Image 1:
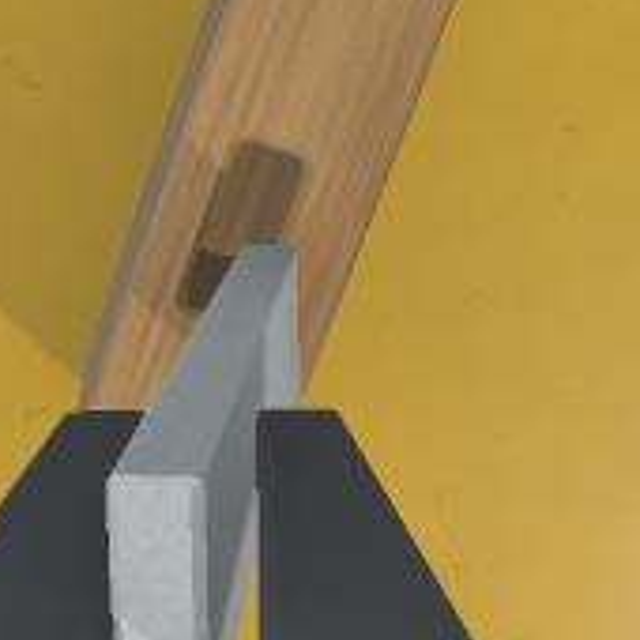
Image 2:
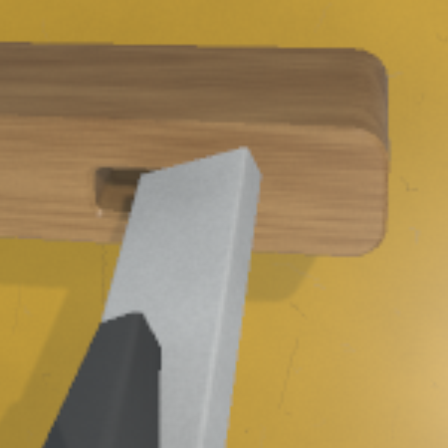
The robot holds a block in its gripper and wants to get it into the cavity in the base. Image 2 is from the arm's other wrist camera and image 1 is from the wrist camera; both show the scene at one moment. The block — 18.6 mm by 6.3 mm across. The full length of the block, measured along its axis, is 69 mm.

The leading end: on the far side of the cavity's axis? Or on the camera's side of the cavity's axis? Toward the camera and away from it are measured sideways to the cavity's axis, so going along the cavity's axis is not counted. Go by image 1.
Far side
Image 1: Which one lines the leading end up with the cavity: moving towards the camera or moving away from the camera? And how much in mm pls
10.1 mm towards
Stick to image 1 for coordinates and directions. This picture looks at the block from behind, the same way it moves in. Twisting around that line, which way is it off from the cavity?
Counterclockwise.
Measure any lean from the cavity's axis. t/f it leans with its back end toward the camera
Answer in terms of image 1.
true
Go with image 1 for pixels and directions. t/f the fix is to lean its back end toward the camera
false
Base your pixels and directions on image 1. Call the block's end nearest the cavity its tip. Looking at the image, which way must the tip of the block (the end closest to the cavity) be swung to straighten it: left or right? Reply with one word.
left
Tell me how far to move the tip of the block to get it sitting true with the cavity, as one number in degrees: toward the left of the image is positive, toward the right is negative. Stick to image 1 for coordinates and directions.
9°
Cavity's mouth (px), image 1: (244,235)
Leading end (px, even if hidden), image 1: (270,325)
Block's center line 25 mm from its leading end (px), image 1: (243,397)
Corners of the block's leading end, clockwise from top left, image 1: (248,250), (290,250), (292,399), (250,398)
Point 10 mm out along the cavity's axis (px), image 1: (249,260)
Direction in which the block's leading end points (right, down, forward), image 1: [0.13, -0.18, 0.97]
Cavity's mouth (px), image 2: (154,194)
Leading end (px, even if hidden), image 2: (200,173)
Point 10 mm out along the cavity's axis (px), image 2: (142,226)
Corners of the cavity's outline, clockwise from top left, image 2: (91,169), (216,175), (217,219), (95,213)
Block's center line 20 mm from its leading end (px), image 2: (182,262)
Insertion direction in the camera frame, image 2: [0.20, -0.40, 0.89]
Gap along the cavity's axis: 2.7 mm
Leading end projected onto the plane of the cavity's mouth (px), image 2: (203,164)
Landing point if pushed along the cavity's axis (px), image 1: (268,317)
